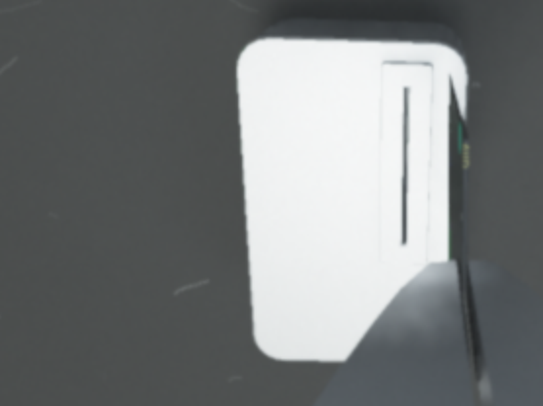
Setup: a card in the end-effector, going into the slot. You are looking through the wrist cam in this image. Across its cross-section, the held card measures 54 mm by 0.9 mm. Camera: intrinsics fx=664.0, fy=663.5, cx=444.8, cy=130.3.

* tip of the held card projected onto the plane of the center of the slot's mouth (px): [447, 147]
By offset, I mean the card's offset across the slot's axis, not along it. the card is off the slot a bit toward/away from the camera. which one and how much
toward, 7.7 mm
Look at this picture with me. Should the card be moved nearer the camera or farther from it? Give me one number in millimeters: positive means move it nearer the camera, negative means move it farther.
-7.7 mm
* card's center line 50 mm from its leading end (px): [455, 220]
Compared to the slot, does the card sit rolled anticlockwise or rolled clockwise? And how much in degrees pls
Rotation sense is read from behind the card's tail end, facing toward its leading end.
anticlockwise, 2°
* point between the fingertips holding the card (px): [461, 269]
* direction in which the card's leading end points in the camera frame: [-0.03, -0.21, 0.98]
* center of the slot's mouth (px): [405, 169]
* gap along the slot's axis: 14.3 mm
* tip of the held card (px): [448, 163]
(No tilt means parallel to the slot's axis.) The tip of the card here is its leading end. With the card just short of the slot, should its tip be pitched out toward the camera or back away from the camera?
Out toward the camera
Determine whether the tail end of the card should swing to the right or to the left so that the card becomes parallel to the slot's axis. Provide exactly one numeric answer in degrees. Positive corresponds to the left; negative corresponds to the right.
0
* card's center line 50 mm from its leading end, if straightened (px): [455, 242]
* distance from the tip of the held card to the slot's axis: 15.6 mm
